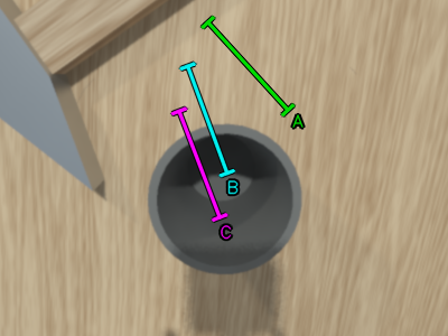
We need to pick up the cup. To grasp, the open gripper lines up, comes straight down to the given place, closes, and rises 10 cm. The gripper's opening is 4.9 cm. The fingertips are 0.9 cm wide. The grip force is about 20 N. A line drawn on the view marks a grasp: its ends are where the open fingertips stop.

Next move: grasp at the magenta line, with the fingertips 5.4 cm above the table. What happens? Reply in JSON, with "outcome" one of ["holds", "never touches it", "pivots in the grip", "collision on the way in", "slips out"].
{"outcome": "holds"}
